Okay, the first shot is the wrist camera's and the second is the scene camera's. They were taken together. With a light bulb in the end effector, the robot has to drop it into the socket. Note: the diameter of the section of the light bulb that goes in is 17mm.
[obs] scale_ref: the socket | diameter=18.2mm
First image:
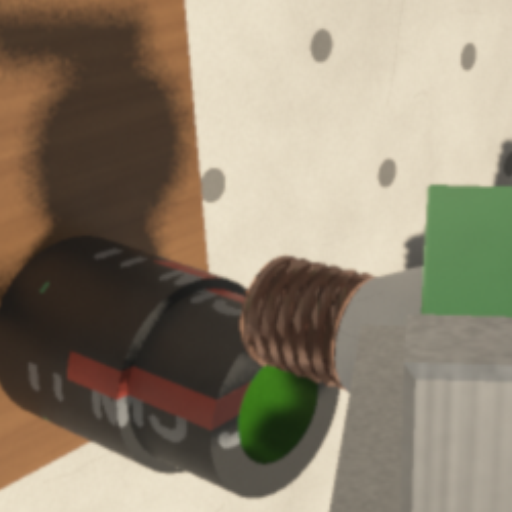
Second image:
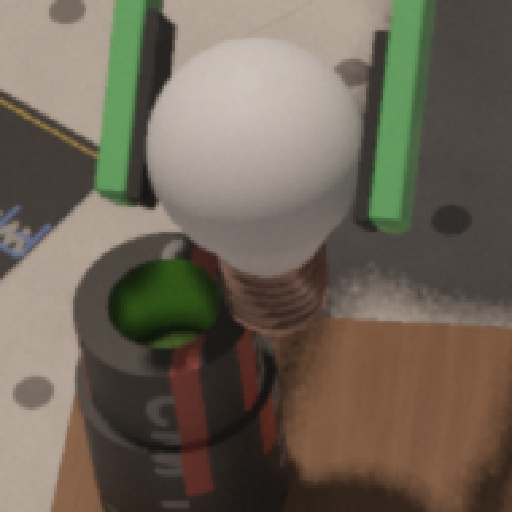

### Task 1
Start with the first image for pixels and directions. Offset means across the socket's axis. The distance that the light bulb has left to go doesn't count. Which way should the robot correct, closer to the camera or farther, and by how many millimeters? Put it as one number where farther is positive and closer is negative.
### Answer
+12.0 mm
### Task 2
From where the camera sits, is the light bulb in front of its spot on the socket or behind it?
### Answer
in front
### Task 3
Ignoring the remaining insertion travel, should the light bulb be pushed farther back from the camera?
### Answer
Yes.
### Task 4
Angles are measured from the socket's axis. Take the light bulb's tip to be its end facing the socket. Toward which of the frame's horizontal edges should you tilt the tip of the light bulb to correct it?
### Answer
Toward the top edge
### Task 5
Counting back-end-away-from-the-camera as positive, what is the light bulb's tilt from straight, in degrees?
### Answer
3.6 degrees
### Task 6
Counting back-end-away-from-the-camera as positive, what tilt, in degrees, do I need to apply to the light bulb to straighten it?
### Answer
-3.6 degrees
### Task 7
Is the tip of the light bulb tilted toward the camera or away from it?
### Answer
toward
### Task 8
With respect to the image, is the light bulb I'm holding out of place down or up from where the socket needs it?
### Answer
up
